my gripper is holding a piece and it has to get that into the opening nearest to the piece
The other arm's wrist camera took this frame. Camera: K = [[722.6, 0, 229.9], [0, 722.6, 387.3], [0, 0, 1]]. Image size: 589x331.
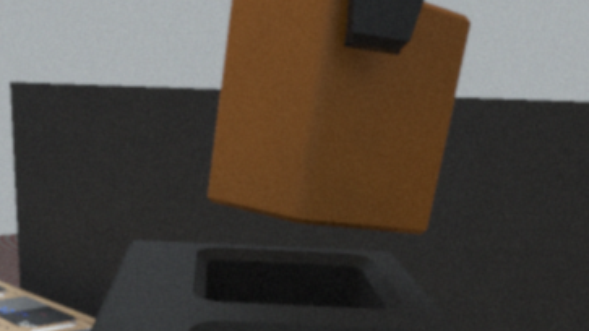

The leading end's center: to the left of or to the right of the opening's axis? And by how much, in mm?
Right, 3.0 mm
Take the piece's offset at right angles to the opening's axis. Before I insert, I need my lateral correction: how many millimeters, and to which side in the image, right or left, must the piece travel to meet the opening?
3.0 mm, left
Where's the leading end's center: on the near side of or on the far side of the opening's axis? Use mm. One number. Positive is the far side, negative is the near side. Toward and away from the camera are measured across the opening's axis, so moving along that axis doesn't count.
4.0
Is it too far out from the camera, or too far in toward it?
Too far out from the camera, 4.0 mm.
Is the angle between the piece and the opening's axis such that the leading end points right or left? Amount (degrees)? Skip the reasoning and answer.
Left, 4 degrees
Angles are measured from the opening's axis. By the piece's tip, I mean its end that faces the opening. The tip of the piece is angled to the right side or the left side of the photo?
It is angled to the left side.
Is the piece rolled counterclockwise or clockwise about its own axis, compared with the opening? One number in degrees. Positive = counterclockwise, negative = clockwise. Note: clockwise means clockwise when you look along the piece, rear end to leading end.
30
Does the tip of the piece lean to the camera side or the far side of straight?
It leans to the camera side, by 8°.
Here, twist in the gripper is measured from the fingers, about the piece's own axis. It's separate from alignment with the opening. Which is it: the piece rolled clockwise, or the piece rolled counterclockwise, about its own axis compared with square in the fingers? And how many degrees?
Counterclockwise, 30 degrees
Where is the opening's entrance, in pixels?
(291, 274)
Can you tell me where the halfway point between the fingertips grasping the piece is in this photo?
(347, 65)
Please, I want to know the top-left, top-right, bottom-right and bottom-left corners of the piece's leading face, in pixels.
(208, 201), (324, 212), (424, 234), (298, 223)
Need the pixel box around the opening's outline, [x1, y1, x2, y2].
[204, 249, 394, 305]
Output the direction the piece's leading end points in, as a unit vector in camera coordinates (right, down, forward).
[-0.13, 0.94, 0.30]
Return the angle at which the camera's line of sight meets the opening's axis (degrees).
74 degrees
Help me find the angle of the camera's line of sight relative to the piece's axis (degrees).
86 degrees
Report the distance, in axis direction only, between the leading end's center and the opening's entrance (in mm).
9.6 mm
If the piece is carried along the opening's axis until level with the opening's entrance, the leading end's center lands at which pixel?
(308, 270)
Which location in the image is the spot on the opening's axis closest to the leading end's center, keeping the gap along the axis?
(296, 220)
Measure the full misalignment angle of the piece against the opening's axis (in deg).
9 degrees
